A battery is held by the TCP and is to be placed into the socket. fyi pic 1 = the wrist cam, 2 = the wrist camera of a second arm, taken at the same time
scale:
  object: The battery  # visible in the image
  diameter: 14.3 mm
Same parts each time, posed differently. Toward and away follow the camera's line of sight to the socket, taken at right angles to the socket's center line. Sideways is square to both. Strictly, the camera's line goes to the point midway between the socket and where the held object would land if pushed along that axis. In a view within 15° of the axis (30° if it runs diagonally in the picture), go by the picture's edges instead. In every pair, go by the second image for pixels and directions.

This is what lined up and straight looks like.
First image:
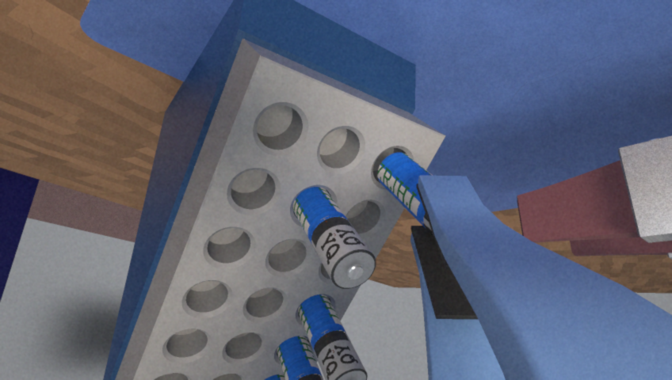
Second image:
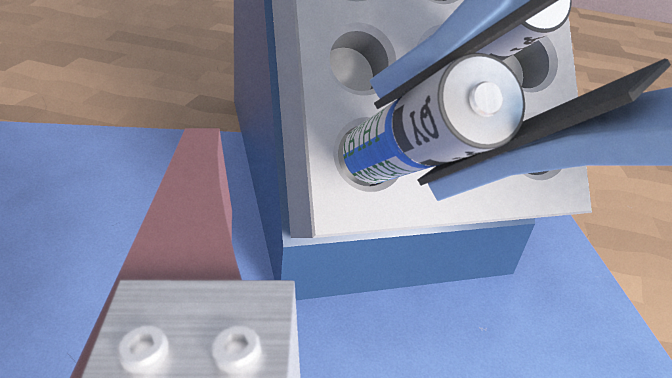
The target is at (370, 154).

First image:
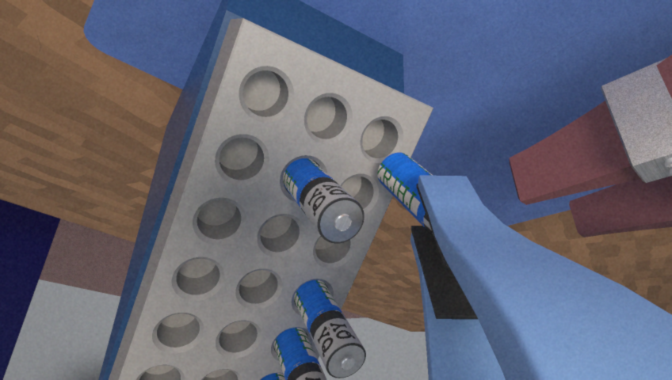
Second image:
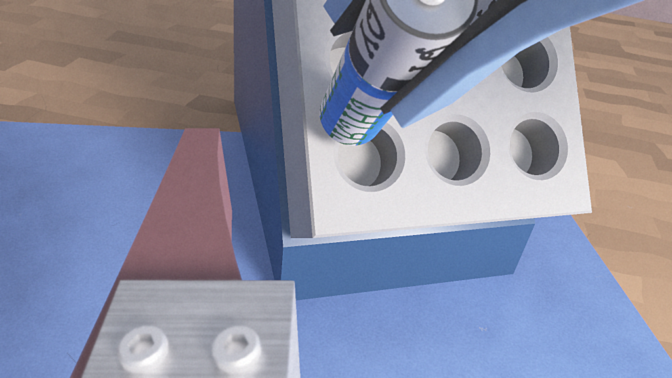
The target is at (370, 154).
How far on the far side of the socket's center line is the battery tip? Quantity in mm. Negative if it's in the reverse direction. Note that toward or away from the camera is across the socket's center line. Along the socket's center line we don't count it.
-2

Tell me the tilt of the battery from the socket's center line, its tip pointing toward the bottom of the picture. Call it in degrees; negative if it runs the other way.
+7.8
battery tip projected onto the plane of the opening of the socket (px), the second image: (342, 121)
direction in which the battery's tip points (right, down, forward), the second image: [-0.18, 0.20, 0.96]

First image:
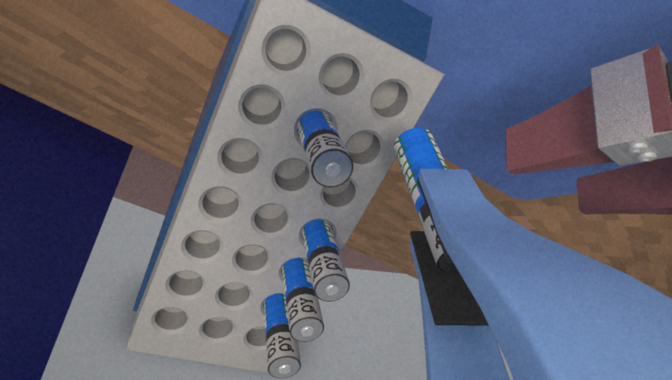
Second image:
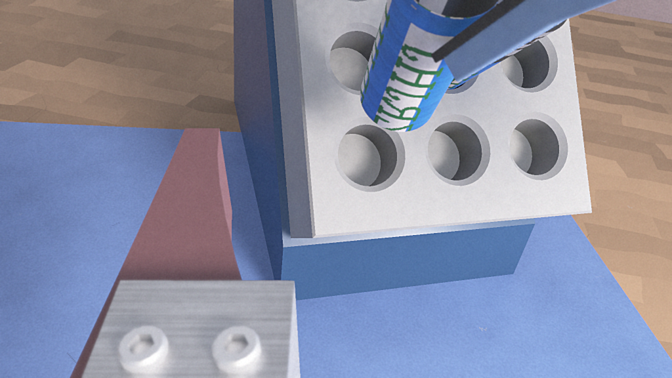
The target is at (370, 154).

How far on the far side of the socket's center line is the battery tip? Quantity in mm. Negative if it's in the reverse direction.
0

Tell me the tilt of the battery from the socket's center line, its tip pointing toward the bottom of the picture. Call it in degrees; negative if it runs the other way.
+17.7
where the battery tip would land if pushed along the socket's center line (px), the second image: (354, 127)
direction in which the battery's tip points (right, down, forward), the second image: [-0.12, 0.36, 0.92]

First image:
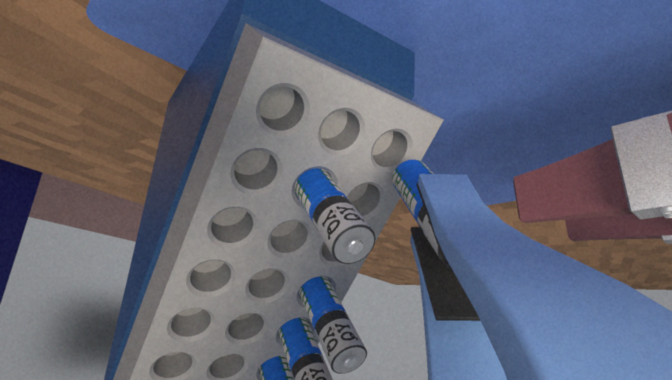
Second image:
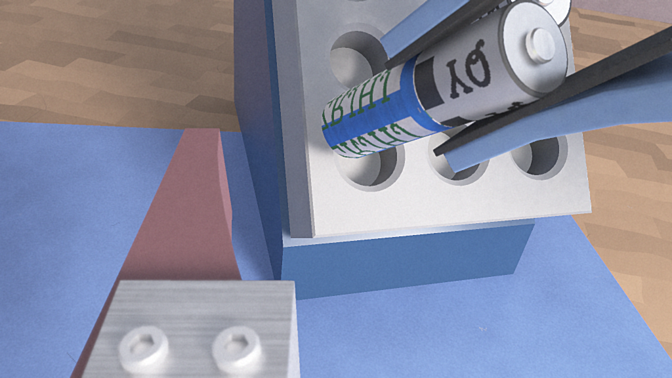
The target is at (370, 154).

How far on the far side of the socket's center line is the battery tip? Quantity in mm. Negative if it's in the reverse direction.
-4
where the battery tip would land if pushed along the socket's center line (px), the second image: (339, 134)
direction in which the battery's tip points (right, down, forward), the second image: [-0.50, 0.12, 0.86]

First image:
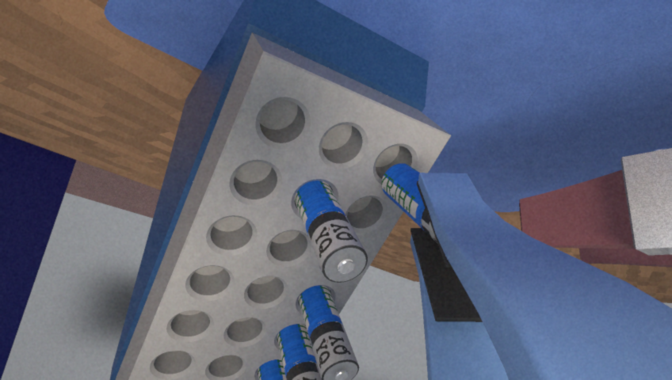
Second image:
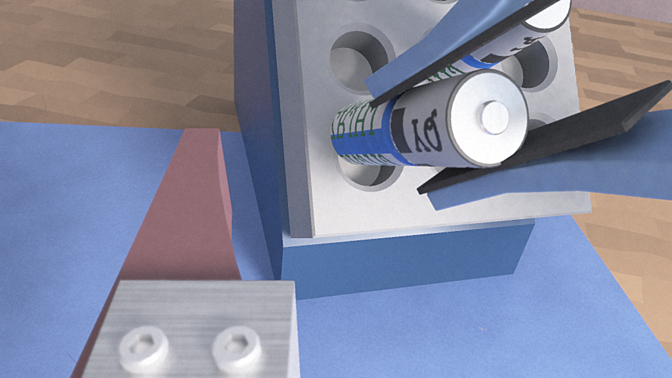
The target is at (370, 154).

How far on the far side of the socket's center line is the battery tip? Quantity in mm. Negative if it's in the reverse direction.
-1

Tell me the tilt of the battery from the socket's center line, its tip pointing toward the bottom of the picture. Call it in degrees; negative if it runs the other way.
-9.3
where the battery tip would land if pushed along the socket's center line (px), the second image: (356, 135)
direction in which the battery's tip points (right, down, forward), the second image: [-0.34, -0.05, 0.94]

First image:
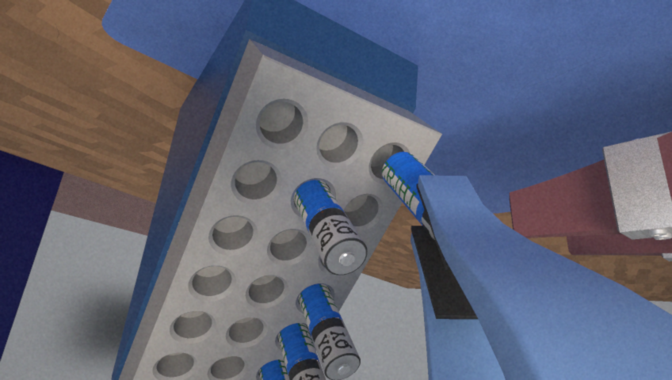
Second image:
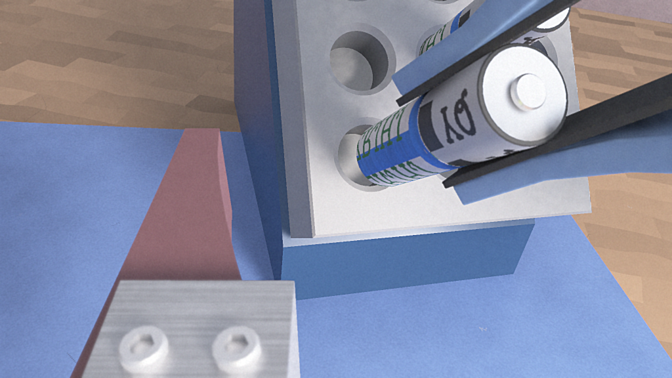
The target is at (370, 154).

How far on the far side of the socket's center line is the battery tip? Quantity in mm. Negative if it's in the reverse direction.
0

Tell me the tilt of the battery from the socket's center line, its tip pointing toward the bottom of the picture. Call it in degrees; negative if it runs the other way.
+0.2
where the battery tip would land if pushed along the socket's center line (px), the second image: (374, 160)
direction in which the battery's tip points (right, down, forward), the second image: [-0.28, 0.10, 0.95]
